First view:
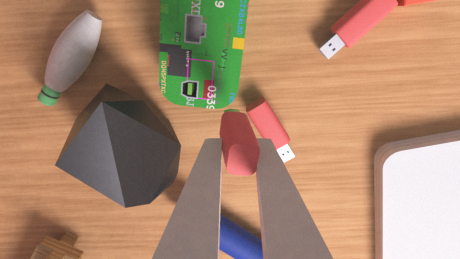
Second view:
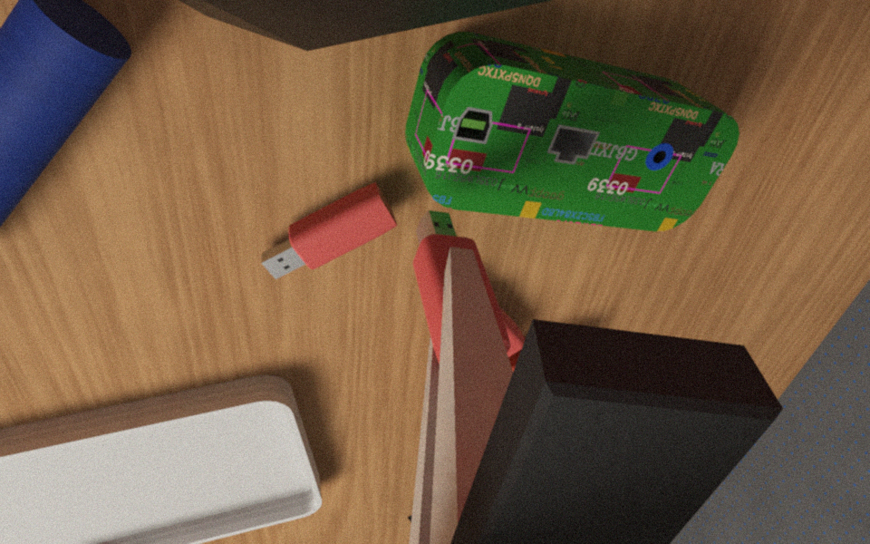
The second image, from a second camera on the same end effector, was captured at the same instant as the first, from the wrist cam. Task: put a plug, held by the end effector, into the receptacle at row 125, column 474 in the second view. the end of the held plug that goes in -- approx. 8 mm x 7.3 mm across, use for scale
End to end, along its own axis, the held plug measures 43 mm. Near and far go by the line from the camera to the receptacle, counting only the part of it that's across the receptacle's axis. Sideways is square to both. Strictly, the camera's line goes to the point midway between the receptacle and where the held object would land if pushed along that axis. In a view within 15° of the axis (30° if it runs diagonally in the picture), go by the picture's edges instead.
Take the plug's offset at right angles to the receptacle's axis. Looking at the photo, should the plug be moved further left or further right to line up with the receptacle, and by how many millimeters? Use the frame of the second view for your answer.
Further right, 21.0 mm
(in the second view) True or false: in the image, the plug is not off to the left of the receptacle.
False
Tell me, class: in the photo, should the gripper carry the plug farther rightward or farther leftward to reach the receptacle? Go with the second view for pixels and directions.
It should carry it farther rightward.
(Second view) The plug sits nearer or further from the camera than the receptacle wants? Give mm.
Further, 11.4 mm.
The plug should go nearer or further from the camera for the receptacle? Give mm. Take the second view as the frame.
Nearer, 11.4 mm.
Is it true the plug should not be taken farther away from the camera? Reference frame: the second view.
Yes
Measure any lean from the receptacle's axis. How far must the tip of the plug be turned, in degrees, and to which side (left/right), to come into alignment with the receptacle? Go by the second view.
4.9 degrees, left
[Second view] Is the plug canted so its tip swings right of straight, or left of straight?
Right
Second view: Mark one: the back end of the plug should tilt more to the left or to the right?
right
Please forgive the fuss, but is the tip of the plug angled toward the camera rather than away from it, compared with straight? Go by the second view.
Yes
